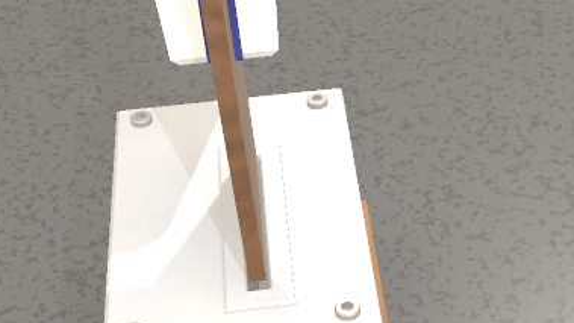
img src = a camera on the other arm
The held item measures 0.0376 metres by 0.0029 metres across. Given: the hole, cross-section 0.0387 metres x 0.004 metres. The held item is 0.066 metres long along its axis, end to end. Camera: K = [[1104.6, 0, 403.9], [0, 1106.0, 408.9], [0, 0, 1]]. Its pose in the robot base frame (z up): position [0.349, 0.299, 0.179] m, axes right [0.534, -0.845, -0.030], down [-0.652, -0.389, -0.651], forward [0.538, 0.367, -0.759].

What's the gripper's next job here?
It's lined up and straight, so guide it straight in.

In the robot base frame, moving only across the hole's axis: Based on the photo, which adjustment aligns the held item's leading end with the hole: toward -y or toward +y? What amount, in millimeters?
0.0 mm

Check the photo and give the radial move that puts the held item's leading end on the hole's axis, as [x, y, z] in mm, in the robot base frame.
[0.0, 0.0, 0.0]

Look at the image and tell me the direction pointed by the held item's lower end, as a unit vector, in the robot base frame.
[0.00, 0.00, -1.00]

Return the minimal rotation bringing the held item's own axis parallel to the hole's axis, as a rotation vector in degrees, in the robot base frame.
[0, 0, 0]

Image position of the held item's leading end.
[252, 213]

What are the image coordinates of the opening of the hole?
[253, 217]

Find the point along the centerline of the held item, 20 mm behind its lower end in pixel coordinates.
[237, 120]

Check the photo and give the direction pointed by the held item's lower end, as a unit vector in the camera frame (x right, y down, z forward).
[0.02, 0.65, 0.76]

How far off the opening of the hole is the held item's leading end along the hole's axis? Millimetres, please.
1.1 mm

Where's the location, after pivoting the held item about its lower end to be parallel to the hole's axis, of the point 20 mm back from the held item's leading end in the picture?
[237, 120]

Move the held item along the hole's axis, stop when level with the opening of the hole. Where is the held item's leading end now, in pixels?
[253, 217]
